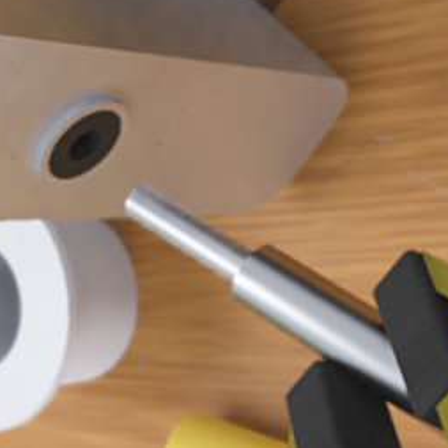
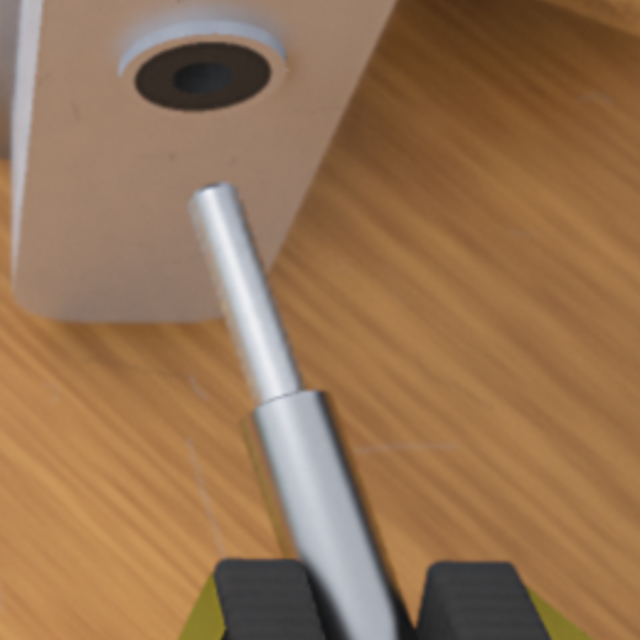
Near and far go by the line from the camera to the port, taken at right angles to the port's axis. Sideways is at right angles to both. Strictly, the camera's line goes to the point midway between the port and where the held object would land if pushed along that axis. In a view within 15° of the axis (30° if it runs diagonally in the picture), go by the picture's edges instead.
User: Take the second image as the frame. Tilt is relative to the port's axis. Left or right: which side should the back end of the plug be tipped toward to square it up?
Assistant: Left

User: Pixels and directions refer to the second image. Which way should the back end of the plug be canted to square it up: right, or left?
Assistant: It should be canted left.
